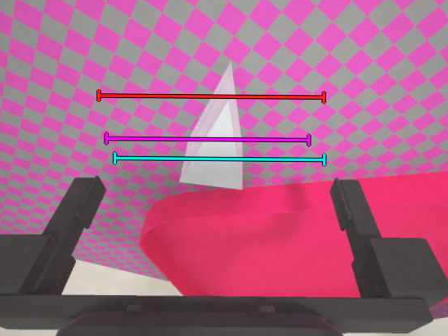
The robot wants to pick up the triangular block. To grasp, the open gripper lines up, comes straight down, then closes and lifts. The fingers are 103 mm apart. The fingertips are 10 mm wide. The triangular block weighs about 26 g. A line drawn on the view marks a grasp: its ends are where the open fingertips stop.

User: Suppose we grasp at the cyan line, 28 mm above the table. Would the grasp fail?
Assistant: No.
